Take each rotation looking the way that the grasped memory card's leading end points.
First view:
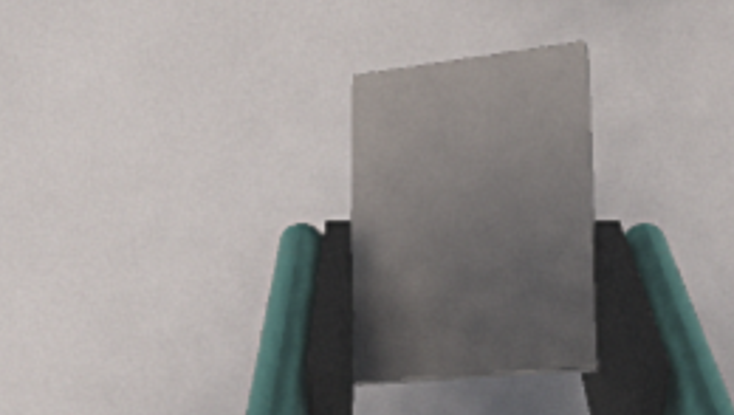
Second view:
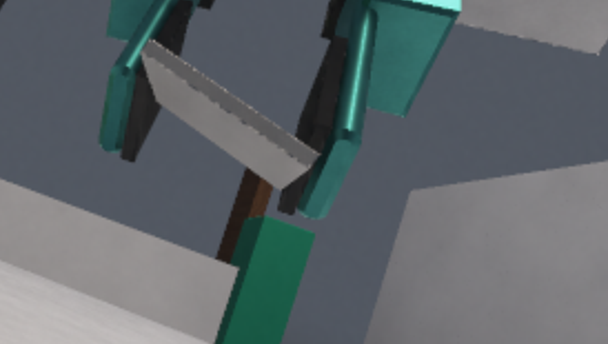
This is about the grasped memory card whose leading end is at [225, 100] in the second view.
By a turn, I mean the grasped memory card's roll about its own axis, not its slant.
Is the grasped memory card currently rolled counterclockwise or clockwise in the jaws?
counterclockwise
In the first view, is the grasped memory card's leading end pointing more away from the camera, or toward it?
away
